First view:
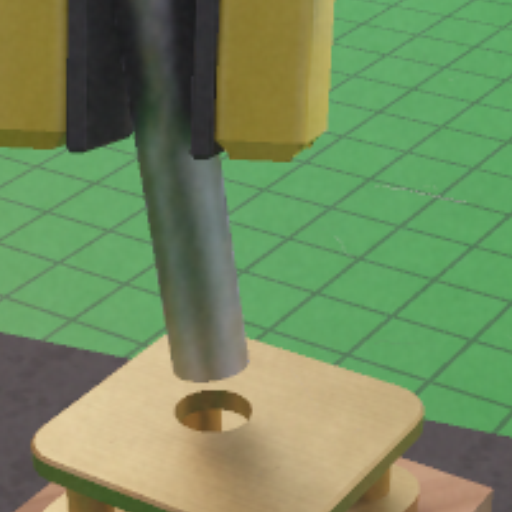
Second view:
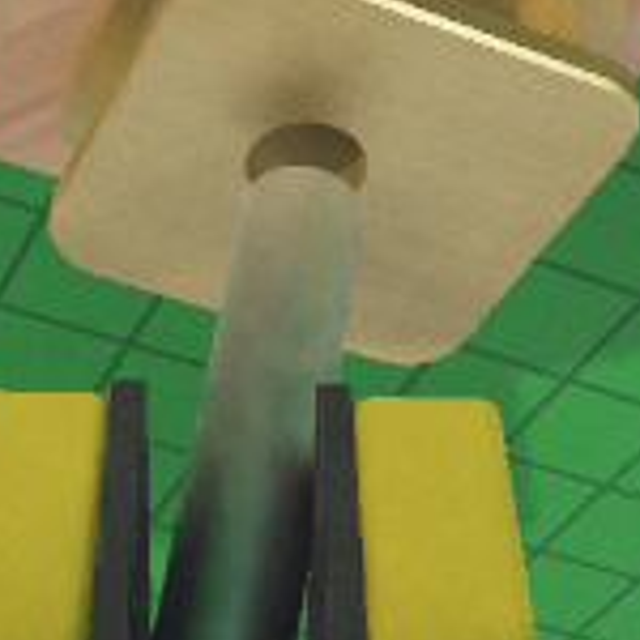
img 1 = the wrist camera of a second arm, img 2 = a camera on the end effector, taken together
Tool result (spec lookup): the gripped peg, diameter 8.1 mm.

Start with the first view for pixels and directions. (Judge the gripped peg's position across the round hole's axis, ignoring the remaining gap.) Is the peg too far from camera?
Yes

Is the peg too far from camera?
Yes

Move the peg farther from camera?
No

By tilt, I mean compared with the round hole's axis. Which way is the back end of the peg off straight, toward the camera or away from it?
Away from the camera, by 7°.

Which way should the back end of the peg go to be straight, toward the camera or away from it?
Toward the camera, by 7°.

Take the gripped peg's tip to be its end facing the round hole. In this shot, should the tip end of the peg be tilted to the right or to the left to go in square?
It should be tilted to the left.

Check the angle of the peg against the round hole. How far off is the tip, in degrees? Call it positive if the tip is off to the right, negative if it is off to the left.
+7°
